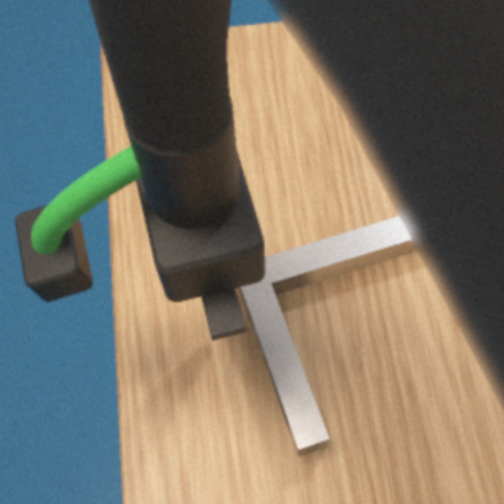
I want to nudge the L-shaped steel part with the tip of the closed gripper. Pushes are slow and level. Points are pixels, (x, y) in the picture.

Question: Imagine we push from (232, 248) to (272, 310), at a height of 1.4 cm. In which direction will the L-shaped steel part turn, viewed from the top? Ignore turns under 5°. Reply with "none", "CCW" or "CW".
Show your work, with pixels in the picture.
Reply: In the picture, it goes mostly down.
The center of mass is at (322, 297).
The push's line passes left of the center of mass.
Pushing down, left of the center of mass, turns it counterclockwise.
Answer: CCW
